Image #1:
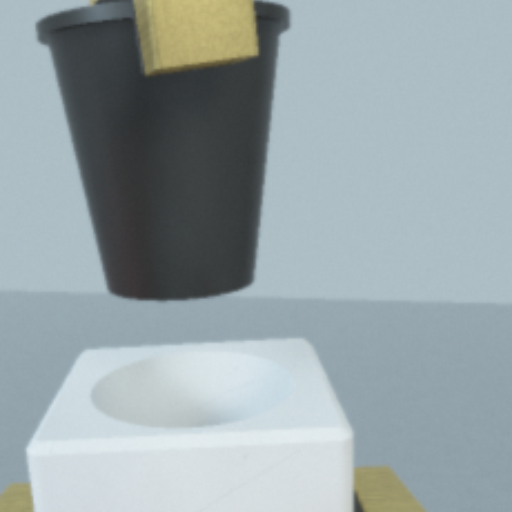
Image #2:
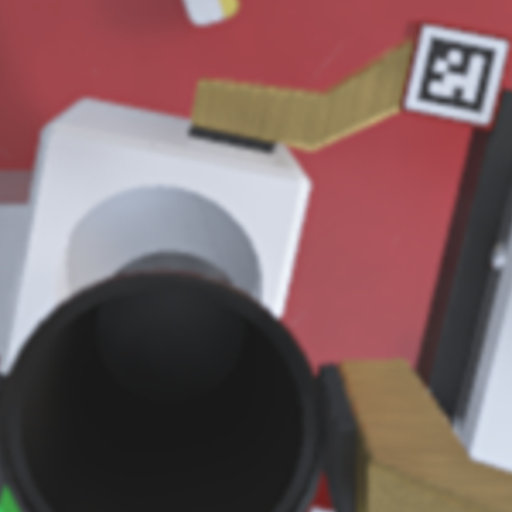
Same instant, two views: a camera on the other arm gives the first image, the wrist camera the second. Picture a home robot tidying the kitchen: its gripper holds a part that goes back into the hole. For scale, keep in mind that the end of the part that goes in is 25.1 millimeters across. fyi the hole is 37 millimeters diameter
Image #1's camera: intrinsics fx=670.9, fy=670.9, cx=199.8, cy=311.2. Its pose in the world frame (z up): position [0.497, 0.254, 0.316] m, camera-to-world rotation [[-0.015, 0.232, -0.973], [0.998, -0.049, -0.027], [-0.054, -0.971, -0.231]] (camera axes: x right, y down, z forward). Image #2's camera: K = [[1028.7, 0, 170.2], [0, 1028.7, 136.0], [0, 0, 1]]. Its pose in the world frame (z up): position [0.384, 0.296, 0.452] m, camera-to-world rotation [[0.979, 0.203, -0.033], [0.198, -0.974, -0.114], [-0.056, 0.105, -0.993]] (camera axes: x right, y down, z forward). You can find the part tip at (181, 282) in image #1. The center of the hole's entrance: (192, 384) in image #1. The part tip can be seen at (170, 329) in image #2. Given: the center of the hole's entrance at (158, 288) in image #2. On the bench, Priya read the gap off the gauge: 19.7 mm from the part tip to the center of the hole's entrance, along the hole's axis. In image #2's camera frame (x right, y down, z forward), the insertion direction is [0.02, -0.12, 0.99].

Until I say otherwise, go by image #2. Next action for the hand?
It's lined up and straight, so slide it straight in.
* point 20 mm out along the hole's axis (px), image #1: (185, 277)
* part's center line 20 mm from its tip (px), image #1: (173, 163)
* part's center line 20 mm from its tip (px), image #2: (166, 372)
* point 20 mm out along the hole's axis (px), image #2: (153, 322)
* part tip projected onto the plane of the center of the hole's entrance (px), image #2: (172, 295)
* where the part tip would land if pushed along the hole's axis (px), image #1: (188, 390)
